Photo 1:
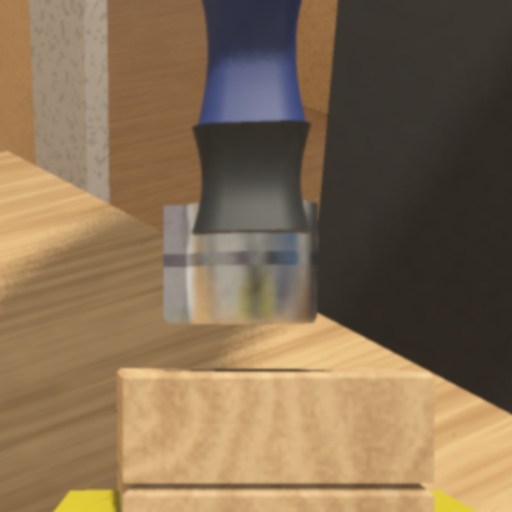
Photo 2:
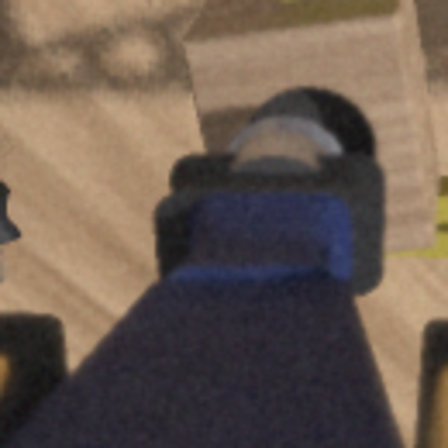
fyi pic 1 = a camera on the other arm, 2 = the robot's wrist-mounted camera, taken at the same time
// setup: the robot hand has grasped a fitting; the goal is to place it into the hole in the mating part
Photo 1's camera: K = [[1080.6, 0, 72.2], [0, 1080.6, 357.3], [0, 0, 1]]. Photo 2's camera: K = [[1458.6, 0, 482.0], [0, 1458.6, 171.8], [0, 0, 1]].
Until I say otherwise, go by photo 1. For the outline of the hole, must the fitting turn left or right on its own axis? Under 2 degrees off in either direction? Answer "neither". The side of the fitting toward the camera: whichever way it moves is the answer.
Right
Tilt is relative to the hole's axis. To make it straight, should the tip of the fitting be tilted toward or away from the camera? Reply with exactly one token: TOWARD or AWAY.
TOWARD
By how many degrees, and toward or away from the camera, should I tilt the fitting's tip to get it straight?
2 degrees, toward the camera.
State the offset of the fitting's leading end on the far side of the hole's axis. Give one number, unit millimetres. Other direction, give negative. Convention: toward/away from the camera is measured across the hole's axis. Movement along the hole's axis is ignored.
2
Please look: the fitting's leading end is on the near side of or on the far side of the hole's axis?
Far side
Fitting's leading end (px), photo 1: [250, 323]
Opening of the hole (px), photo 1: [258, 370]
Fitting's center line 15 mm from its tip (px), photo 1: [251, 167]
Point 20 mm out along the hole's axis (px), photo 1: [258, 159]
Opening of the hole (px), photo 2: [311, 149]
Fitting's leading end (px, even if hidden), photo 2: [285, 171]
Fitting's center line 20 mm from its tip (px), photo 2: [267, 256]
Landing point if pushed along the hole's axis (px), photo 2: [290, 155]
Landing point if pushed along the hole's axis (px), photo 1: [250, 370]
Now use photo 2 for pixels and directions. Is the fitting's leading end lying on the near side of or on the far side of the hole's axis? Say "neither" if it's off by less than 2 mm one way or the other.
neither
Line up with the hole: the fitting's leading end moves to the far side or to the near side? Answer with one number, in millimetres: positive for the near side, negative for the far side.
1
